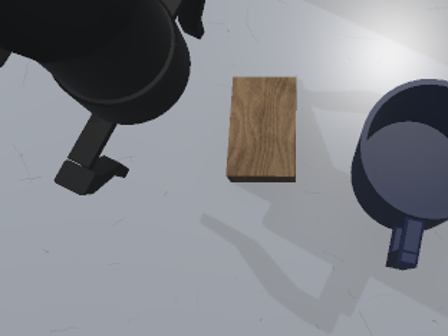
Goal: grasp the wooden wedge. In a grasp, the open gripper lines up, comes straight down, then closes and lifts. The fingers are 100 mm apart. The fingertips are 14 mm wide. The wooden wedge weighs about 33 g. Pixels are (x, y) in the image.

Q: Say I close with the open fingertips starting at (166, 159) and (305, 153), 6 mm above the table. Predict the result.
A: It's held firmly, and lifts cleanly.
